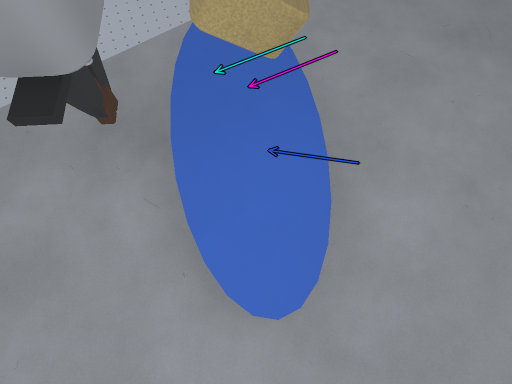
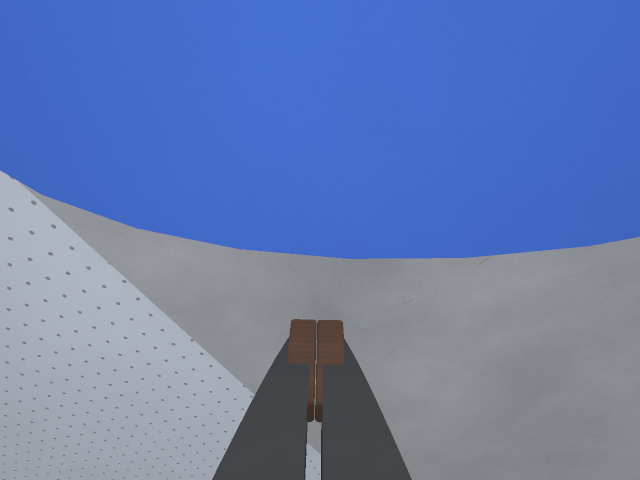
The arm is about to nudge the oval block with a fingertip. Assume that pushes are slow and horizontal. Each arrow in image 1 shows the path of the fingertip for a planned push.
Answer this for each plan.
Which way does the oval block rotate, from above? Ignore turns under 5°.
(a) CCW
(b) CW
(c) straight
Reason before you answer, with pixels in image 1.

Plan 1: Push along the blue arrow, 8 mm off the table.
Center of mass: (246, 140)
Path: (358, 162) to (269, 150)
The line of the push goes through the center of mass.
That leaves almost no lever to turn it.
Answer: c
